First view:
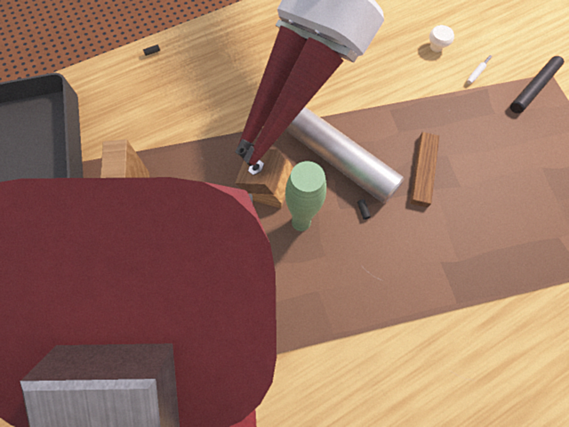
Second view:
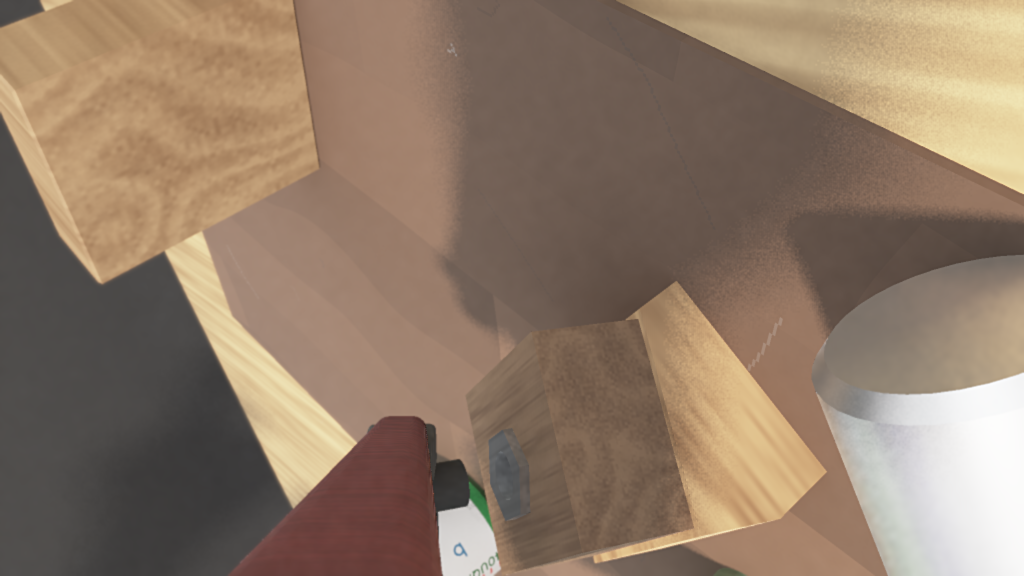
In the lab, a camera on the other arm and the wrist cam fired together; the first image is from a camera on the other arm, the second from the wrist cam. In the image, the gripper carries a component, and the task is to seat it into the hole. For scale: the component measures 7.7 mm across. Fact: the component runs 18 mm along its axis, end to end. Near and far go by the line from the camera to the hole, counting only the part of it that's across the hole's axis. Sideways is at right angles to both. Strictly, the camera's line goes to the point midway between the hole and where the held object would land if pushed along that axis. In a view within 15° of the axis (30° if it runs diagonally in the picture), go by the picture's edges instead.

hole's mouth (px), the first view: x=255, y=167
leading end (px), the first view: x=251, y=162
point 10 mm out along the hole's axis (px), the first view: x=250, y=160
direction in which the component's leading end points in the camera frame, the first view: [0.42, 0.46, 0.78]
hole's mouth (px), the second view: x=504, y=475
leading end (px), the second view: x=461, y=482
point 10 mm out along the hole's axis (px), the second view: x=446, y=486
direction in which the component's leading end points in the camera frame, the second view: [0.93, -0.10, 0.36]
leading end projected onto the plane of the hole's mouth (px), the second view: x=503, y=475
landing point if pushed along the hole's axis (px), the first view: x=255, y=167
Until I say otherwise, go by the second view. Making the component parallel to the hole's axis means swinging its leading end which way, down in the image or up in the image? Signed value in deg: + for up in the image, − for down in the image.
0
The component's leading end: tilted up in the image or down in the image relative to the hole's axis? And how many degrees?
0°
